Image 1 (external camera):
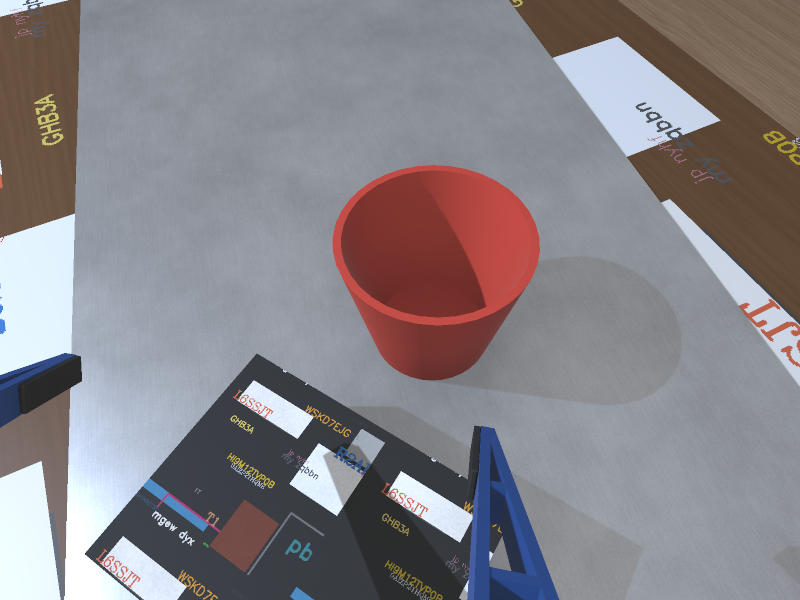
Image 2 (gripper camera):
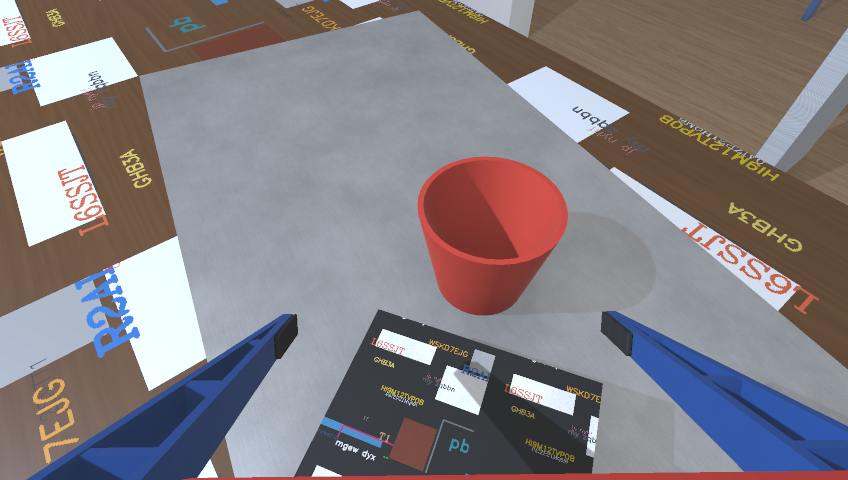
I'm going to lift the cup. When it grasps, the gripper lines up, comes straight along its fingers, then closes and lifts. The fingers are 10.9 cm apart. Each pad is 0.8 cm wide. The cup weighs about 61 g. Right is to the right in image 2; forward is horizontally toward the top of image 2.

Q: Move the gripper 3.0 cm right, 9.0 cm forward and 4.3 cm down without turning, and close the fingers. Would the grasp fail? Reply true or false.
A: false

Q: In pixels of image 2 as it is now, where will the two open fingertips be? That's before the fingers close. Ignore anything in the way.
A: (396, 220) and (591, 218)

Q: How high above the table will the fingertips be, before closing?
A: 7.2 cm
